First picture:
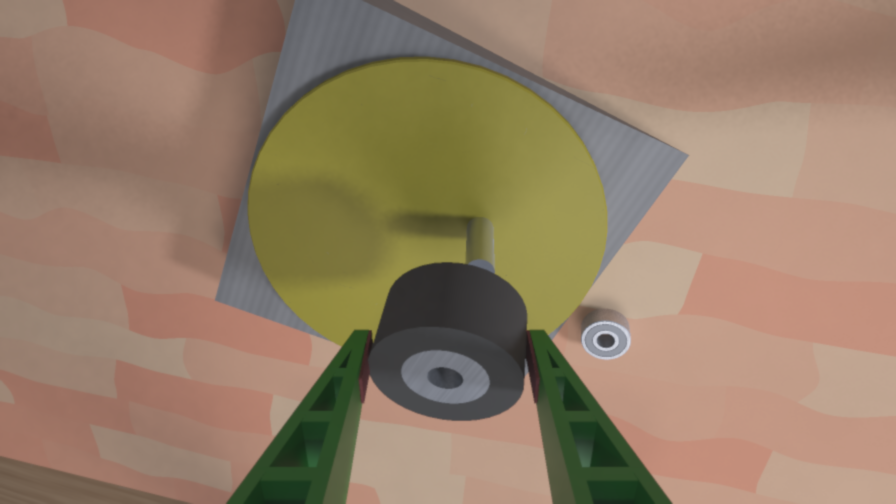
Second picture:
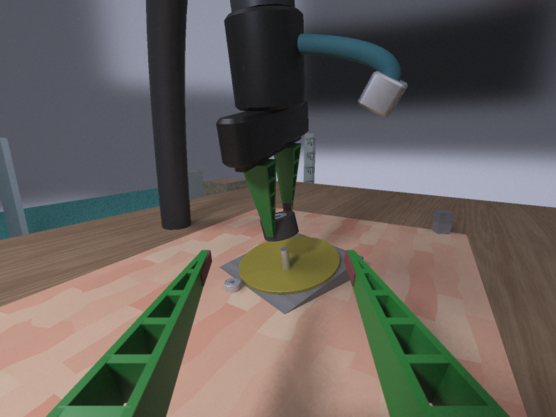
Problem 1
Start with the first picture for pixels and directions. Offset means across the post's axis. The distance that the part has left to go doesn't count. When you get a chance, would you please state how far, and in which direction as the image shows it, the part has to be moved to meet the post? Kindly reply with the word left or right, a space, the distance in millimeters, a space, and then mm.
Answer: right 6 mm
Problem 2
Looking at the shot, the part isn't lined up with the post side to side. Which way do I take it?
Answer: Right
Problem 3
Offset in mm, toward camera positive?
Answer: -4 mm
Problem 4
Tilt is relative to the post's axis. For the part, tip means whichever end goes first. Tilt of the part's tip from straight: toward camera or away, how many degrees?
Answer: Toward, 9.5°
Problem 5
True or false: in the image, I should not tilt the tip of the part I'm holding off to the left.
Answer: False
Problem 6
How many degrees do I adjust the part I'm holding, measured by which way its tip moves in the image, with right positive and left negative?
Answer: -5.0°
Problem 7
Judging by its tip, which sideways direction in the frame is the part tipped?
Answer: Right
